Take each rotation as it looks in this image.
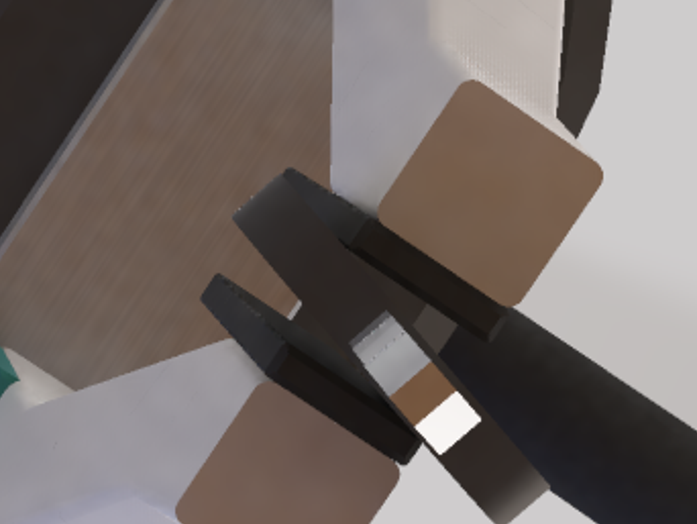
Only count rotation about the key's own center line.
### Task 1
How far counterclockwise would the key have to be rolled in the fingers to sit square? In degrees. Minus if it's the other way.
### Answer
+15
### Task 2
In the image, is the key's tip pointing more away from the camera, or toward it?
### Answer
Toward
